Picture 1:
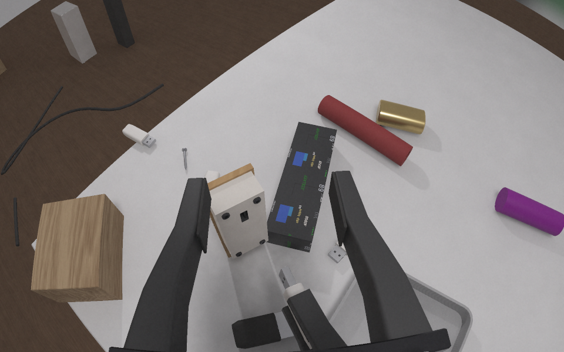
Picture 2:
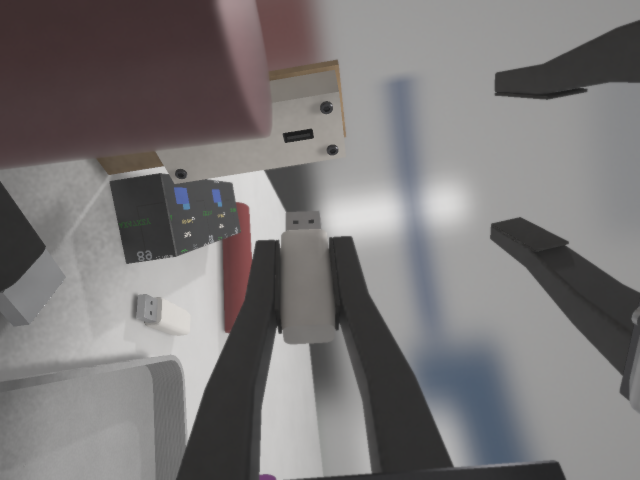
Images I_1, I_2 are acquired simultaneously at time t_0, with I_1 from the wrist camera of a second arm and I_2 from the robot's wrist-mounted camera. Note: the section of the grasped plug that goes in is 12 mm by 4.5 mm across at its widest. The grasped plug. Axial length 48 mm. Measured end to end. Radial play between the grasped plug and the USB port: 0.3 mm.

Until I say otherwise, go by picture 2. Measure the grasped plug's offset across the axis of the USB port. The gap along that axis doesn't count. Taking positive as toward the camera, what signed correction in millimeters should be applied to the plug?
+3.2 mm
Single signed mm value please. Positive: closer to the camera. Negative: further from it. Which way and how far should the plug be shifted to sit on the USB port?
3.2
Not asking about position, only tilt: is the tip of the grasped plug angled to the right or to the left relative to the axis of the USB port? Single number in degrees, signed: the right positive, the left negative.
+1
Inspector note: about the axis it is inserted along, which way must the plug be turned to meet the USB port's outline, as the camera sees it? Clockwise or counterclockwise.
counterclockwise
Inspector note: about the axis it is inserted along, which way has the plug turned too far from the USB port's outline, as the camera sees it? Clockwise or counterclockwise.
clockwise
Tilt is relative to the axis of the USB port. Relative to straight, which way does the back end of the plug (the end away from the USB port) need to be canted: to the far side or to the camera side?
Far side
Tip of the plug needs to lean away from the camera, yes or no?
No
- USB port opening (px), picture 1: [244, 216]
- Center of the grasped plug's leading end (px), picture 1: [283, 270]
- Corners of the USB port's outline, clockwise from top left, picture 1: [239, 213], [247, 210], [248, 219], [241, 222]
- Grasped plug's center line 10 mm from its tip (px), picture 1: [290, 285]
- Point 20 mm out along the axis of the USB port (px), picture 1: [259, 242]
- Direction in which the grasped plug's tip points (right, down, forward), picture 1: [-0.41, -0.76, 0.50]
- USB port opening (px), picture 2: [298, 135]
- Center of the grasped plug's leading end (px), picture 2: [303, 215]
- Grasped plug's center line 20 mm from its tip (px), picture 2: [305, 257]
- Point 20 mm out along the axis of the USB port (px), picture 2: [300, 167]
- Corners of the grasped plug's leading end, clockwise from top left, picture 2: [285, 211], [320, 210], [320, 219], [286, 221]
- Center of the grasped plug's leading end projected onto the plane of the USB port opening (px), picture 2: [298, 142]
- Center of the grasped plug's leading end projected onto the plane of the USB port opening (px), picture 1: [248, 214]
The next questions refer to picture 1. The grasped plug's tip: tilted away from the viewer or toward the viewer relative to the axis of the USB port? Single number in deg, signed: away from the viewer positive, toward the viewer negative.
+1
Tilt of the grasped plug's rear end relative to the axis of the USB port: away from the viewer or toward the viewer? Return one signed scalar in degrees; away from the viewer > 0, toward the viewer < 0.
-1
